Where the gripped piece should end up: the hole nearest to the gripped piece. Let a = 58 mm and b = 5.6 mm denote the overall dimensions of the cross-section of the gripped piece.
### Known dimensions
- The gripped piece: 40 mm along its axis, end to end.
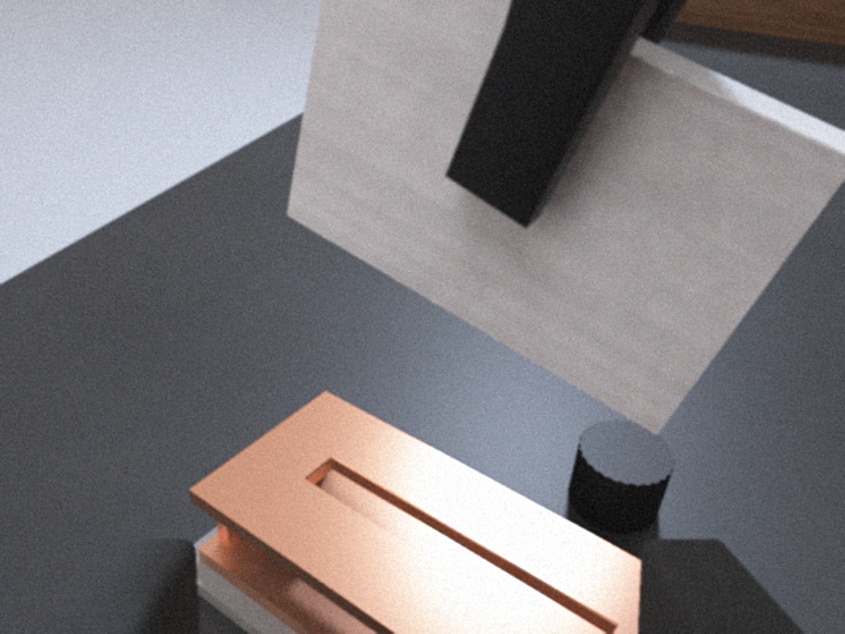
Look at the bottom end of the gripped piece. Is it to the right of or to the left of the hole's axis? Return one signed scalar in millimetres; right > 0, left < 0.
-1.1
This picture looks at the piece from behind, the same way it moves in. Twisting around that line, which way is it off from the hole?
Counterclockwise.
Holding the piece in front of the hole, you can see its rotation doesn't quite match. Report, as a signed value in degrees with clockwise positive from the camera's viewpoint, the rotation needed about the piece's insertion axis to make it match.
+6 degrees
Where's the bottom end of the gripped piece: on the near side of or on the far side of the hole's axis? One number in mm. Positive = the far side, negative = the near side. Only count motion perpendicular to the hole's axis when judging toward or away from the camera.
-2.0
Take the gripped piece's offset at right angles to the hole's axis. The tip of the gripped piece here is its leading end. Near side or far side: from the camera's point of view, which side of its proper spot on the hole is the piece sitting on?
Near side
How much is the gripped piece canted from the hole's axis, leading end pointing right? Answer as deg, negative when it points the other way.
-12
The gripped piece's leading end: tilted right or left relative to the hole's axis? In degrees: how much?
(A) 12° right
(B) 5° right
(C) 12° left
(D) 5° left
C
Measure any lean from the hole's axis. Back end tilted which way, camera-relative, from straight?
Toward the camera.
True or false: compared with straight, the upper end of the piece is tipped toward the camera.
True
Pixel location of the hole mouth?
(448, 545)
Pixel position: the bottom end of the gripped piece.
(468, 308)
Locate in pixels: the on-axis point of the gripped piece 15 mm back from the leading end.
(503, 220)
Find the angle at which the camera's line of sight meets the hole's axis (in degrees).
40°
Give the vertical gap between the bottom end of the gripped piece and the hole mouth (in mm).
50.0 mm
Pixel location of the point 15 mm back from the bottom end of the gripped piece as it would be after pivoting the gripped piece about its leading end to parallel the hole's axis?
(480, 207)
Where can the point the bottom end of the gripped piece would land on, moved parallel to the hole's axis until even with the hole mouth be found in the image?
(440, 553)
